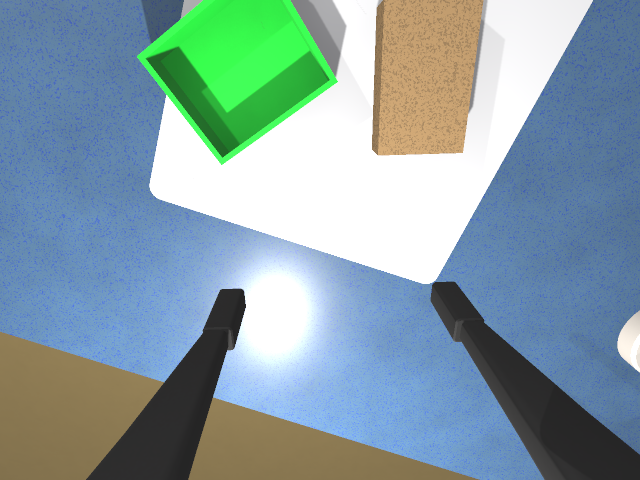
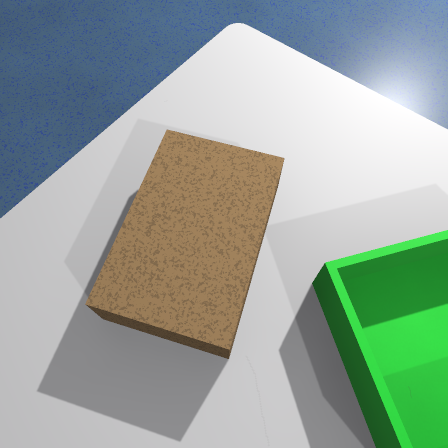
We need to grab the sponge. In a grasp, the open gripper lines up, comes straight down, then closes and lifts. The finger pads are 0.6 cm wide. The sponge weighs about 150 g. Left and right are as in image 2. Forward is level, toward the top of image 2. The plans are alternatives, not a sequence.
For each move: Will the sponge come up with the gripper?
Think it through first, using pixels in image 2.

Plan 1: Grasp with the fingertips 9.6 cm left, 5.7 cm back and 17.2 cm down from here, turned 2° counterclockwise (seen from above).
Open fingertips: [126, 235] and [260, 270]
Their height above the table: 0.9 cm
Way in: clear.
The fingers overlap it by 1.9 cm from their tips.
Width at the pads: 6.4 cm
Once gripped, the pads press on it head-on.
Weight: about 150 g
Center of mass: [195, 236], 0.7 cm horizontally from the middle of where it's gripped
The pads can hold that.
Answer: Yes.

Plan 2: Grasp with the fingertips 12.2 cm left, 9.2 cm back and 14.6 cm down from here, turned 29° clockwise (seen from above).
Open fingertips: [72, 250] and [178, 376]
Their height above the table: 3.4 cm
Way in: clear.
Between the pads: nothing. They close 0.6 cm short of it.
Answer: No.
